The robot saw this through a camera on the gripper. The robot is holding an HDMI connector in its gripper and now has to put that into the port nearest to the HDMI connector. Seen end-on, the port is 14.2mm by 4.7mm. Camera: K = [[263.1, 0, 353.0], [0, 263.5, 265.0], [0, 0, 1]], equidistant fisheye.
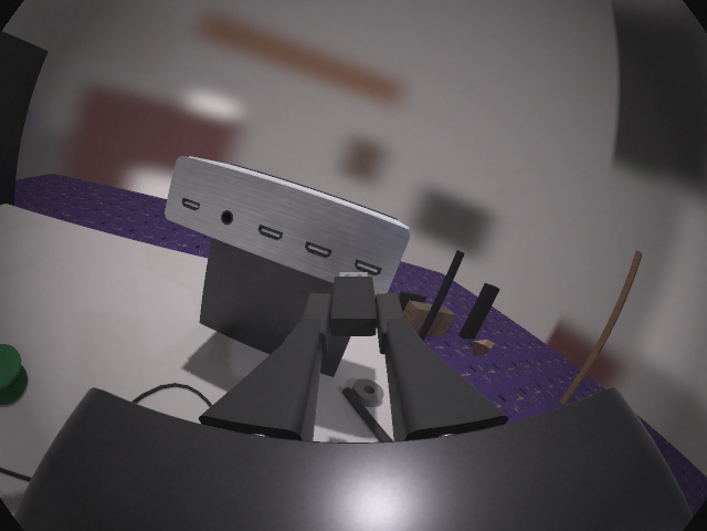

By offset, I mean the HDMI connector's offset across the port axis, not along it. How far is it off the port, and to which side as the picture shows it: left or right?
7.2 mm to the left

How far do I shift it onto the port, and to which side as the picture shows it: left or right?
7.2 mm to the right

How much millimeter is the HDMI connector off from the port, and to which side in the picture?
7.2 mm to the left

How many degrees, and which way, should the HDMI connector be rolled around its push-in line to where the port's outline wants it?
19.7° clockwise.

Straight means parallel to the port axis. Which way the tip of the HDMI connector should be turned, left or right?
It should be turned to the right.

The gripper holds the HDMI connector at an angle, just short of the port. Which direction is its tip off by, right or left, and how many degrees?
Left, 2.8 degrees

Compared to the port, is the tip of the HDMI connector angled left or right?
Left.

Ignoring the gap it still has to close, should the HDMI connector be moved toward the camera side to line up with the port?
Yes

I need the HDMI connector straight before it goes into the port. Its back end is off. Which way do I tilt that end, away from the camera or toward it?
Toward the camera.

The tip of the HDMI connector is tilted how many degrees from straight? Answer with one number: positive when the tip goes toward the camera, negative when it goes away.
+10.4°

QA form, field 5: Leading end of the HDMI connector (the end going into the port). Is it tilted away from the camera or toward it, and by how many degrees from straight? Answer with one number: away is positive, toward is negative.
-10.4°
